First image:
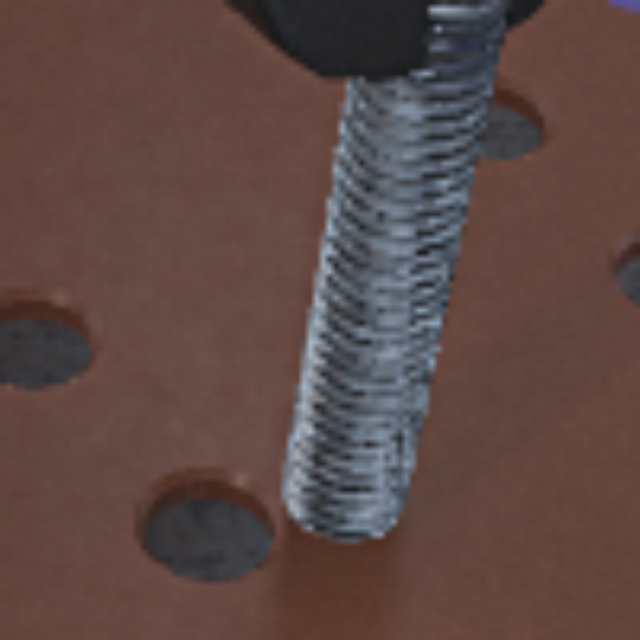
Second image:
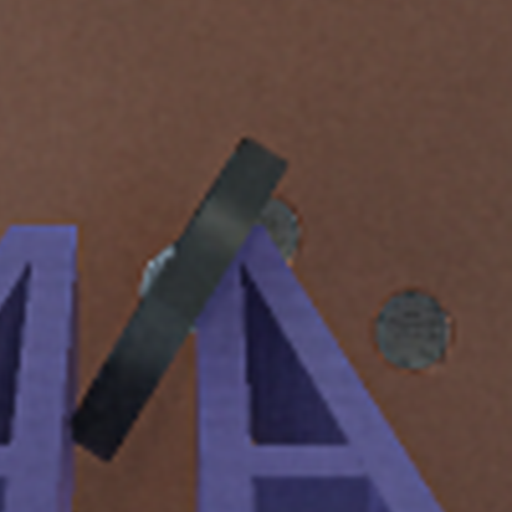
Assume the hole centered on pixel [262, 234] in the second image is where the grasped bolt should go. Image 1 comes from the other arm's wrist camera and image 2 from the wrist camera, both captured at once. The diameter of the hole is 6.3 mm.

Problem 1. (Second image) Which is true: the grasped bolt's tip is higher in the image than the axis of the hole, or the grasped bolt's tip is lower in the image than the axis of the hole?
lower
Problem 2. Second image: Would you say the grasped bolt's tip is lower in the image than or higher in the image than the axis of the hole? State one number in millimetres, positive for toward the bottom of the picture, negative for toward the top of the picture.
3
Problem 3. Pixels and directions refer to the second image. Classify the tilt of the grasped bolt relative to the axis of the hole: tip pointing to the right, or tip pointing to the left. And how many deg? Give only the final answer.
right, 2.4°
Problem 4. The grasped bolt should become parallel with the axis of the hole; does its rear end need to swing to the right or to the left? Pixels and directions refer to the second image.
right
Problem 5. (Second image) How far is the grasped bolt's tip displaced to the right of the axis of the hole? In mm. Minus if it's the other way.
-6
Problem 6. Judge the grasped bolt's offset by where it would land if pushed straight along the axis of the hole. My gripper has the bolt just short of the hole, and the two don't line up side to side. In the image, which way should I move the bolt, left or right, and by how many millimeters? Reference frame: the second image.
Right, 6 mm
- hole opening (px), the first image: (209, 523)
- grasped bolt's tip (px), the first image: (342, 497)
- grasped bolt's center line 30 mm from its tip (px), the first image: (434, 7)
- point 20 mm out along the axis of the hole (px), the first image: (233, 212)
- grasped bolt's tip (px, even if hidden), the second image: (196, 269)
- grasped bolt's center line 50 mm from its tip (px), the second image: (171, 306)
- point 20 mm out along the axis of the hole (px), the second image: (271, 243)
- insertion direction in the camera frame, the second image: [0.00, 0.21, 0.98]
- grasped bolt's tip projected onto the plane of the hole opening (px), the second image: (196, 269)
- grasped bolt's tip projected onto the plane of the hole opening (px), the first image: (340, 516)
